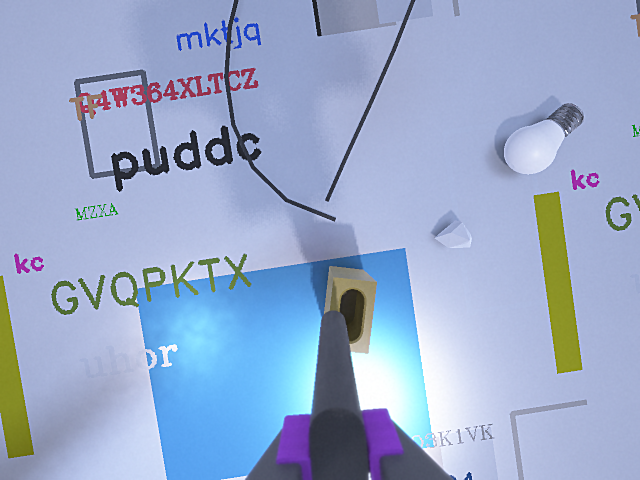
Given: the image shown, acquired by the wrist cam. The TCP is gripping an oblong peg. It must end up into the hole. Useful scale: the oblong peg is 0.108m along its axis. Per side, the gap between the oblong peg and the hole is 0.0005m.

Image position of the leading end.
(334, 339)
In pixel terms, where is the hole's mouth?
(351, 315)
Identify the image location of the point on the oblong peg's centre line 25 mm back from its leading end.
(335, 354)
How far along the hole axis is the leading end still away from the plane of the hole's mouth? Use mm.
Can't tell exactly when looking along the axis: roughly 3 to 26 mm. A side view would help.
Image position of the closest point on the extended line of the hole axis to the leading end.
(355, 326)
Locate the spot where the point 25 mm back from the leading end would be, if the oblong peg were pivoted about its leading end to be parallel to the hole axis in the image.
(337, 356)
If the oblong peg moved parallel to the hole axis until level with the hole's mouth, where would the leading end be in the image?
(332, 327)
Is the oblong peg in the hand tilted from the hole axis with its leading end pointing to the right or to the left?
Right
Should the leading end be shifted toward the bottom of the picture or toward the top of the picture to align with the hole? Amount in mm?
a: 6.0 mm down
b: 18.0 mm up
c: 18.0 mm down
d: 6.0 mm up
d
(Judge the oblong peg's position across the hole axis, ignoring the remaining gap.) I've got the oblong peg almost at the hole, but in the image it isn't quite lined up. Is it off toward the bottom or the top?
bottom
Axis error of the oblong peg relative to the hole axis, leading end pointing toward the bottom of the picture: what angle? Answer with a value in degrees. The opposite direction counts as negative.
1.4
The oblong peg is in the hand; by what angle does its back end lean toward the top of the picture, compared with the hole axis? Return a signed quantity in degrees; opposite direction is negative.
1.4
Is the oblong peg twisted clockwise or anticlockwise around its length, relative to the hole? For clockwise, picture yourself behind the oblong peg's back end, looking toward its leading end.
Anticlockwise
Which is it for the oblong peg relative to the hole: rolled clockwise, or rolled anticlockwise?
Anticlockwise
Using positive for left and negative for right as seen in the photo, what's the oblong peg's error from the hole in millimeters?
+9.7 mm
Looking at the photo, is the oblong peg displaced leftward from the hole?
Yes
